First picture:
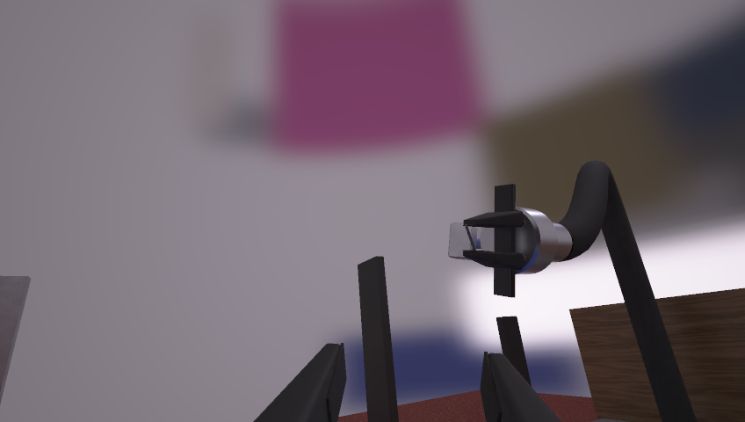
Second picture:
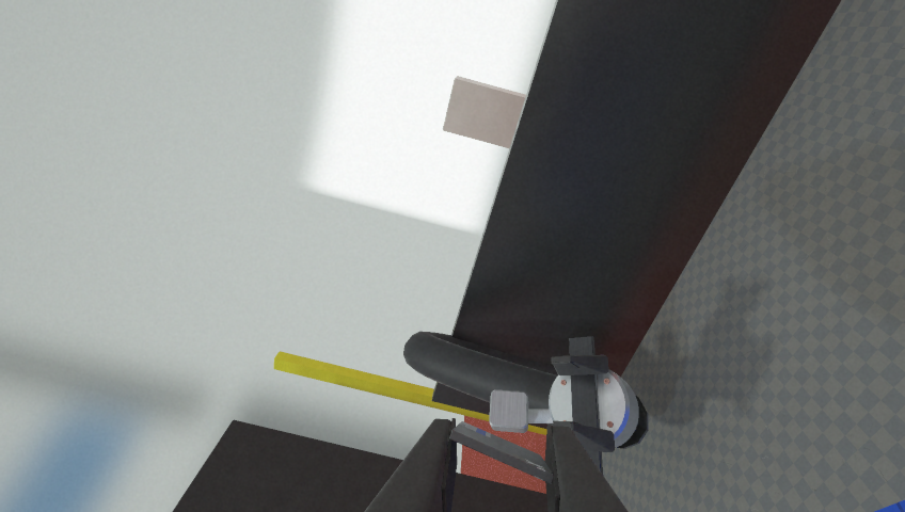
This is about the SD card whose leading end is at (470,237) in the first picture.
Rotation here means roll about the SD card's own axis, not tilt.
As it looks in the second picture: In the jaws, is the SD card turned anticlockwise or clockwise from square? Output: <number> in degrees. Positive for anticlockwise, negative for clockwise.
-19
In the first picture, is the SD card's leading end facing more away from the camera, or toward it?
Toward
